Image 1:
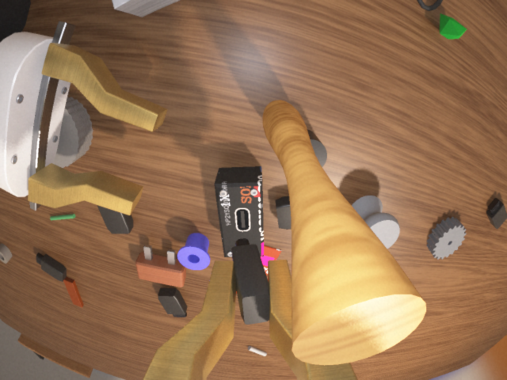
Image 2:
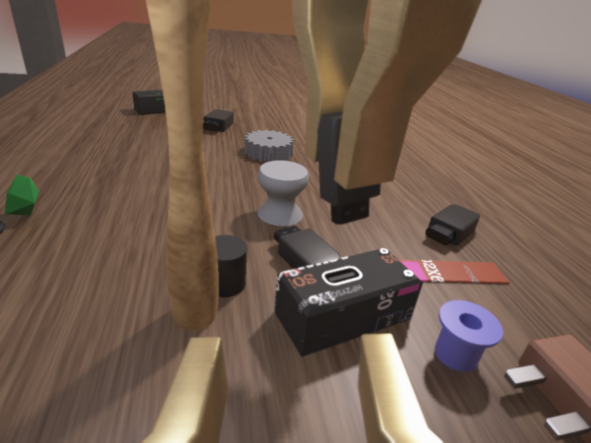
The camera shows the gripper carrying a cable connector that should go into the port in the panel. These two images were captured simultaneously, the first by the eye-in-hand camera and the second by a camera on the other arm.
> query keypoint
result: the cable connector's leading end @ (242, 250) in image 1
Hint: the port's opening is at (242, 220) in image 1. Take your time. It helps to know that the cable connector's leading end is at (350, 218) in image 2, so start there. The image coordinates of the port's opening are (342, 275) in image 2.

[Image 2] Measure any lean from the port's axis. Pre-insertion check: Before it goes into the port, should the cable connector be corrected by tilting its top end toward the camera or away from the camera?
Its top end should be tilted 4° toward the camera.
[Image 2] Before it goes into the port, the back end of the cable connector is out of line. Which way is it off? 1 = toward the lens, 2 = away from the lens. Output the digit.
2
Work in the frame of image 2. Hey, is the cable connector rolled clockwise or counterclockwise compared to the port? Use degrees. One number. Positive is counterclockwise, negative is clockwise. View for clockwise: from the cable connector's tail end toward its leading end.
-1
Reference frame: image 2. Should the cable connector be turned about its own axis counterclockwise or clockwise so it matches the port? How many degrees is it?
1° counterclockwise
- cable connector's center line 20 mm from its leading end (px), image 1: (248, 274)
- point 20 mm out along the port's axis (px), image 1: (241, 239)
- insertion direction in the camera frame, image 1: [0.00, -0.49, 0.87]
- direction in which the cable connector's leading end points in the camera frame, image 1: [-0.17, -0.39, 0.90]
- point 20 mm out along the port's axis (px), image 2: (349, 240)
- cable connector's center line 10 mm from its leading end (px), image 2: (350, 196)
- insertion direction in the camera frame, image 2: [-0.09, 0.85, 0.52]
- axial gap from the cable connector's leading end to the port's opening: 30.7 mm
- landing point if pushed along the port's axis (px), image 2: (339, 274)
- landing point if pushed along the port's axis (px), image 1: (244, 219)
